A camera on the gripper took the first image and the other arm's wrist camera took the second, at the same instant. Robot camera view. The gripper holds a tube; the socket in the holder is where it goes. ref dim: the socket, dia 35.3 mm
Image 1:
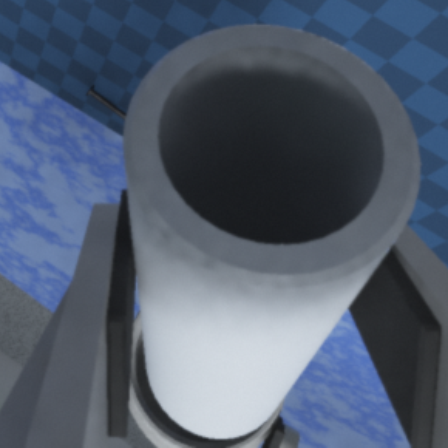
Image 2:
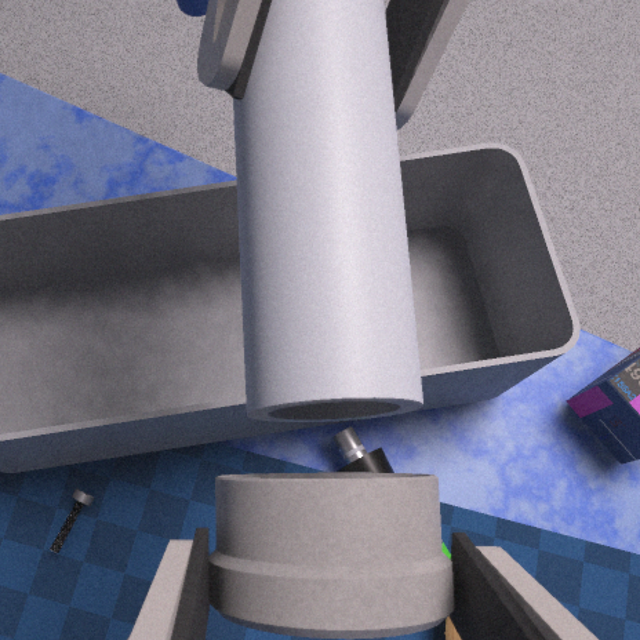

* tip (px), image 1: (215, 359)
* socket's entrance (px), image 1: (205, 361)
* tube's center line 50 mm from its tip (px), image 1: (230, 295)
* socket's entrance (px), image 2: (323, 475)
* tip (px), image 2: (333, 411)
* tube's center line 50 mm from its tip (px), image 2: (316, 169)
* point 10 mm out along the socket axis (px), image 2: (321, 421)
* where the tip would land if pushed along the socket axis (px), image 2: (335, 475)
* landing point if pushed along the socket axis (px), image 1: (213, 366)
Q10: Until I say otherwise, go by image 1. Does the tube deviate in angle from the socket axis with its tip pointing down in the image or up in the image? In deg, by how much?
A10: down, 4°
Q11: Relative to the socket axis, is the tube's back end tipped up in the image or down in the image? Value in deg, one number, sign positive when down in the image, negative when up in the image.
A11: -4
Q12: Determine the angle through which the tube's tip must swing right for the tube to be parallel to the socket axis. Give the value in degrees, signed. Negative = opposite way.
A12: 0
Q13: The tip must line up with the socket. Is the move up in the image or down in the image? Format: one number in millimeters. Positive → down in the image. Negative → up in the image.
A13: -1.2
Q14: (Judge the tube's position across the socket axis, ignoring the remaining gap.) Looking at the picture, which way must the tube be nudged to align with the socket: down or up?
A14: Up
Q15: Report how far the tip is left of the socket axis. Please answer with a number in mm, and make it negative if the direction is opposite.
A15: -1.8
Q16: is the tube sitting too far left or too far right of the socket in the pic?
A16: too far right
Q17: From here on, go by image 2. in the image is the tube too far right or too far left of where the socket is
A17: too far right
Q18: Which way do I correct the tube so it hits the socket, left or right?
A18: left
